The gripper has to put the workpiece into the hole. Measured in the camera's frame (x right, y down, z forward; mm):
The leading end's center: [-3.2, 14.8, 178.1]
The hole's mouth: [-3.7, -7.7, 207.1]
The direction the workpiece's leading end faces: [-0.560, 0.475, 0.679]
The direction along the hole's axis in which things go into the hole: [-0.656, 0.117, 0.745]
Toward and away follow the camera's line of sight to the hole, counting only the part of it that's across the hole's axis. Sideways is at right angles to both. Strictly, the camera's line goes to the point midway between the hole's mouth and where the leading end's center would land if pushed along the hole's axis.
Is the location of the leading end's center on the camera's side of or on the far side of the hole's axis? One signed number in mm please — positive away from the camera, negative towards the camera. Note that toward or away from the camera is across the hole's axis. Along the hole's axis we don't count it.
-21.4
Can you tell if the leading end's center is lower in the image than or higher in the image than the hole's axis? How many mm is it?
22.7 mm lower
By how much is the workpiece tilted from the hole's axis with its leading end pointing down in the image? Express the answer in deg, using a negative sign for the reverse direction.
22
